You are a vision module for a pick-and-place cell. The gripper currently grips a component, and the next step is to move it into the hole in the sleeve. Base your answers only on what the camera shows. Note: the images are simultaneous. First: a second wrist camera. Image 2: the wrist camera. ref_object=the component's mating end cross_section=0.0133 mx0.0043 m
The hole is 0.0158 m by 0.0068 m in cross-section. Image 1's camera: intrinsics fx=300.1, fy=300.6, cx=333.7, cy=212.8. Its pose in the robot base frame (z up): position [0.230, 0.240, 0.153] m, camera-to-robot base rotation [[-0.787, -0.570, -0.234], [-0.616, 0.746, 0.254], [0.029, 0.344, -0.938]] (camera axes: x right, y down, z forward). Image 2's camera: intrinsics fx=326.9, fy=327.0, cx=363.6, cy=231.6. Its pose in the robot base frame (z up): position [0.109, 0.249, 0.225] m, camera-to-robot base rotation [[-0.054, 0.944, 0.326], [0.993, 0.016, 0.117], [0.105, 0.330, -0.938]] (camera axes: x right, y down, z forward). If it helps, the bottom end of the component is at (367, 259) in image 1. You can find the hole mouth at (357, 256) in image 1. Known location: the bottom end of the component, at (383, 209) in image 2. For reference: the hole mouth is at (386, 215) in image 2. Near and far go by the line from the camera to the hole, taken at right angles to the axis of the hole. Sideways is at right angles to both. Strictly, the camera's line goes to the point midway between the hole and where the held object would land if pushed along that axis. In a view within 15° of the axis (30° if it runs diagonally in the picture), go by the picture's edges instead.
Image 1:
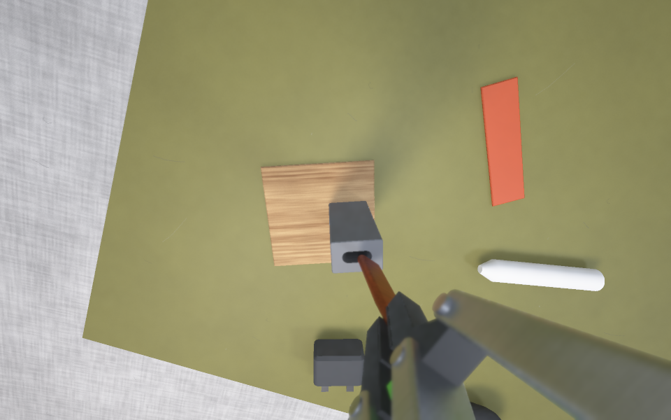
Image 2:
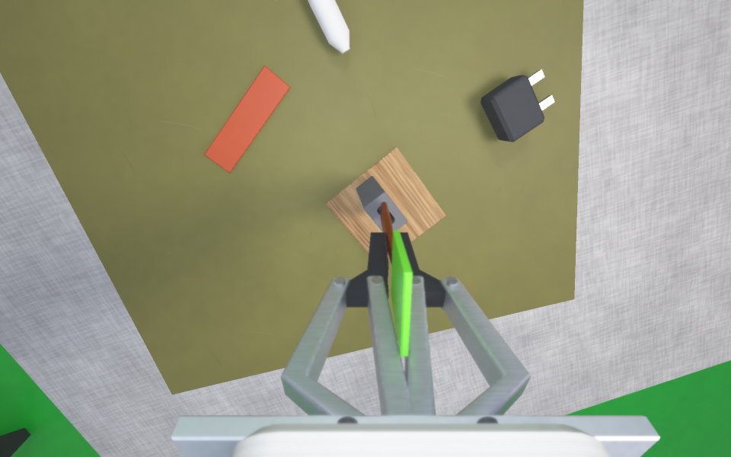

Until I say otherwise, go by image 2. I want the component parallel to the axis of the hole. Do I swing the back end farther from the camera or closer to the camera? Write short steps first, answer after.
Leading end at (383, 209)
50 mm back along its center line: (388, 234)
If it were straight, that would be at (398, 235)
The difference has a component of 5.1 px closer to the camera
At about 1.75 px/mm, that's 5.1 / 1.75 = 2.9 mm
Its back end leans asin(2.9 / 50) = 3° that way, so its leading end points farther from the camera
Answer: farther
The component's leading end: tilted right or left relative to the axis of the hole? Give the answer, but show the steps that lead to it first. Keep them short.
Leading end at (383, 209)
50 mm back along its center line: (388, 234)
If it were straight, that would be at (398, 235)
The difference has a component of 8.3 px left
At about 1.9 px/mm, that's 8.3 / 1.9 = 4.4 mm
Its back end leans asin(4.4 / 50) = 5° that way, so its leading end points right
Answer: right
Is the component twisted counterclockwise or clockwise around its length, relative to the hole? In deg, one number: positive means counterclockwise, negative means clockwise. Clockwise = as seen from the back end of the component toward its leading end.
-38
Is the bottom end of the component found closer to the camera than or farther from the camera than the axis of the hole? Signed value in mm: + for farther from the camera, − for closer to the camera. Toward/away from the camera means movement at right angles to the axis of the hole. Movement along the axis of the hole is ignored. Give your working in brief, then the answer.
Image 2: leading end at (383, 209), hole at (386, 215)
Image 1: leading end at (367, 259), hole at (357, 256)
Let g be the gap along the axis, d the offset away from image 2's camera, and s the offset to the right in image 2
s ≈ 0.3 mm
In image 2 it looks -4.0 mm out along the axis: 0.33 g + 0.94 d = -4.0
In image 1 it looks 2.5 mm out along the axis: 0.49 g - 0.24 d + 0.84 s = 2.5
Solving: g = 2.1 mm, d = -5.0 mm
Answer: -5.0
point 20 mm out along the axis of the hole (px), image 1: (361, 277)
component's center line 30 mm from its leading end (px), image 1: (381, 289)
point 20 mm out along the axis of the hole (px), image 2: (391, 224)
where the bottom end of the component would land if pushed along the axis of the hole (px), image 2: (382, 209)
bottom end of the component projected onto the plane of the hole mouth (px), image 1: (366, 257)
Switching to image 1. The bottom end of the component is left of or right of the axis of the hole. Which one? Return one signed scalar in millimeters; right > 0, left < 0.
4.7
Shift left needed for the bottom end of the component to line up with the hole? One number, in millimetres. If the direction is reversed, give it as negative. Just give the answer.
4.7
